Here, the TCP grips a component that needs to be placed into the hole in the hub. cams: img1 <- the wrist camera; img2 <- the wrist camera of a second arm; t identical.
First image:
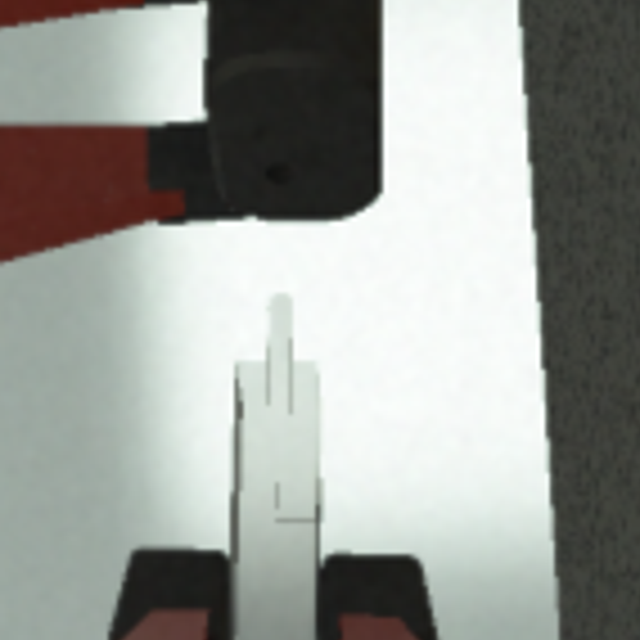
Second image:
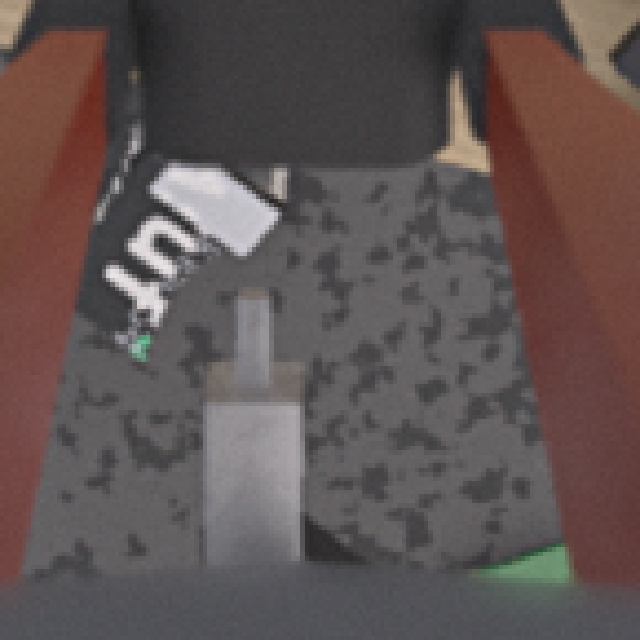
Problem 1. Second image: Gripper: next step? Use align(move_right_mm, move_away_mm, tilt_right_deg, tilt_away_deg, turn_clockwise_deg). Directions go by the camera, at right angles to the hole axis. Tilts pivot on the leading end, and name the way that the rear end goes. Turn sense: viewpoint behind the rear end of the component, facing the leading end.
align(-0.2, -0.4, 0, 0, 0)
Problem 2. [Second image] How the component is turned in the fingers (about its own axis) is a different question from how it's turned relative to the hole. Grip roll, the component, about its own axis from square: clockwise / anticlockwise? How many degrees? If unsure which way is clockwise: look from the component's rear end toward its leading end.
Hard to tell from this view: somewhere between 22° clockwise and 11° anticlockwise. A closer look or another angle would help.
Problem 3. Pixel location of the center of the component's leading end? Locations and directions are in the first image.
(280, 300)
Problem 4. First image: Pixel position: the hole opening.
(280, 173)
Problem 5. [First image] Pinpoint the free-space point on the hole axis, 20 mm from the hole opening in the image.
(275, 335)
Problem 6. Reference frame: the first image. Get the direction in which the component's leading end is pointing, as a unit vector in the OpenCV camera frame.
[0.03, -0.89, 0.46]
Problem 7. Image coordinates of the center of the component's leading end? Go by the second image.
(254, 294)
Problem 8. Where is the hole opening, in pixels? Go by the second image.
(252, 145)
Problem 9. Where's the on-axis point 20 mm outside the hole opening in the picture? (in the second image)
(252, 334)
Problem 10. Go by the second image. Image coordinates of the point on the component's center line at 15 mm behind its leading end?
(254, 431)
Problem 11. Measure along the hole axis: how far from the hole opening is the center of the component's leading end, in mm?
16.0 mm
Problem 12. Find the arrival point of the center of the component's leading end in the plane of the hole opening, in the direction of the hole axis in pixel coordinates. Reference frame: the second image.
(253, 143)
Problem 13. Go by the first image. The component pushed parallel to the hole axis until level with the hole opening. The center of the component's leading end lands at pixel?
(283, 173)
